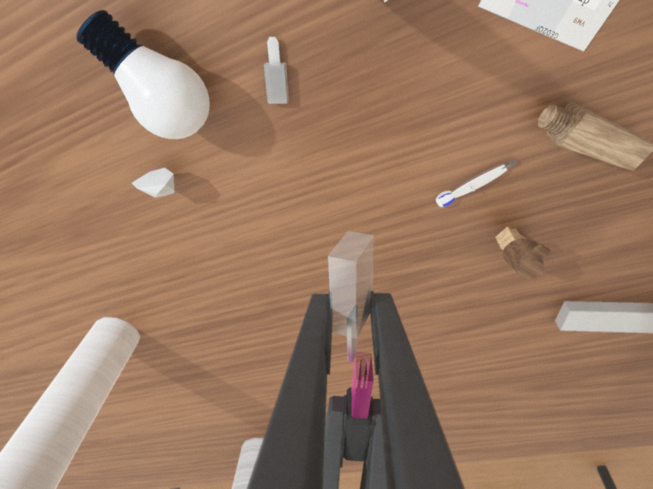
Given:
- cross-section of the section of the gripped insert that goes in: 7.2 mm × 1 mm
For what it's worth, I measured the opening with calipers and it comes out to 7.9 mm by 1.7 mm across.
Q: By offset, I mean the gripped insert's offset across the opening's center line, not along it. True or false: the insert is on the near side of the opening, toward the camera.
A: False
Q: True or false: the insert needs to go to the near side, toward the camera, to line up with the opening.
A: True
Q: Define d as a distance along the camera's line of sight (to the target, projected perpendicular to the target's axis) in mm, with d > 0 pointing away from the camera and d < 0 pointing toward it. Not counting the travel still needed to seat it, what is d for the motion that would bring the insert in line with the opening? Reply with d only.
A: -1.9
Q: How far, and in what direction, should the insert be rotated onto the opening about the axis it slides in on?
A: 21 degrees counterclockwise
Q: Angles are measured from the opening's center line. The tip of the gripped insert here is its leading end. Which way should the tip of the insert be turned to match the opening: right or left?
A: Left
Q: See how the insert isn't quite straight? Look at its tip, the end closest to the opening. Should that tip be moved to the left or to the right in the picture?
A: Left
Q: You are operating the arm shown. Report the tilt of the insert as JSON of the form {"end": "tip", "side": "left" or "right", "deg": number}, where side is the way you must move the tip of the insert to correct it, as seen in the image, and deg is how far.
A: {"end": "tip", "side": "left", "deg": 5}
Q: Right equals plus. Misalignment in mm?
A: -3.5 mm
